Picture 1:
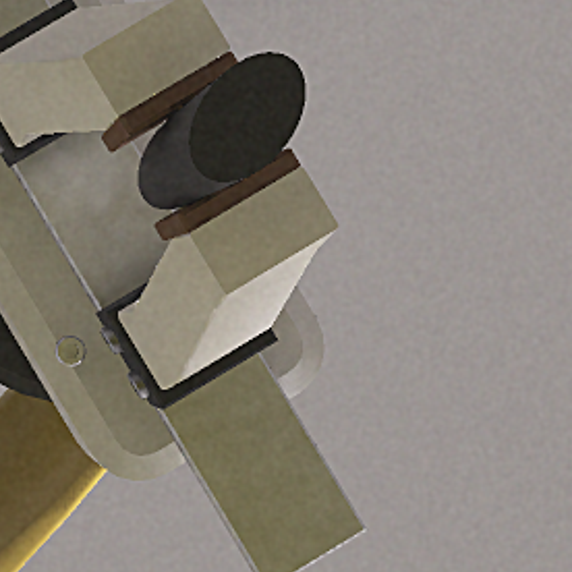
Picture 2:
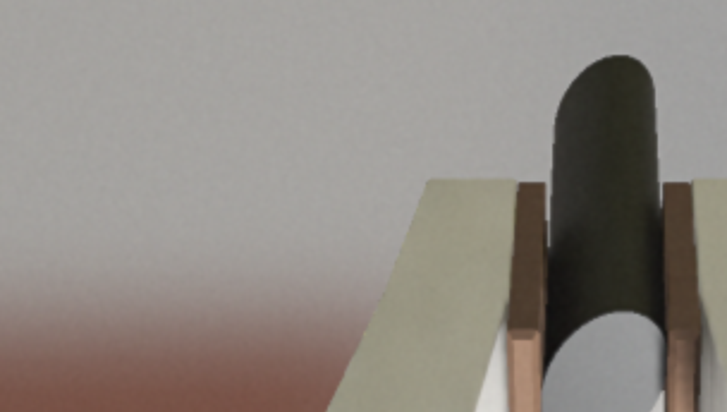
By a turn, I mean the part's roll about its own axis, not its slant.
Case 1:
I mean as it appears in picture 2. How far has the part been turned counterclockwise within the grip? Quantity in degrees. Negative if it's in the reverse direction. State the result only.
-21.5
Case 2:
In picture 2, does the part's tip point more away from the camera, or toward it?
Away
